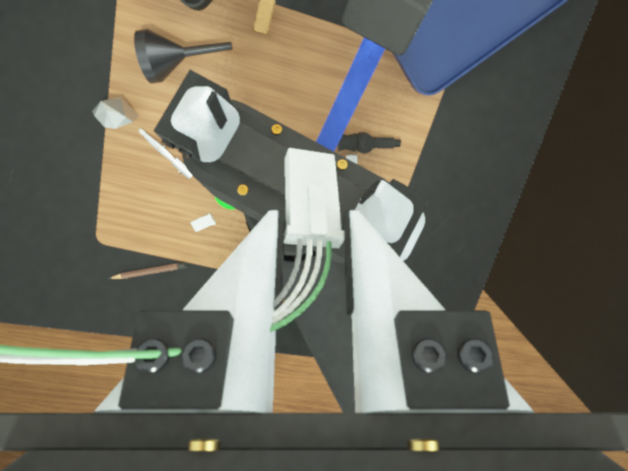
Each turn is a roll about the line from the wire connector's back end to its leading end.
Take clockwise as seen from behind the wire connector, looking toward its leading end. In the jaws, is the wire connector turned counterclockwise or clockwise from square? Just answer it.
Clockwise
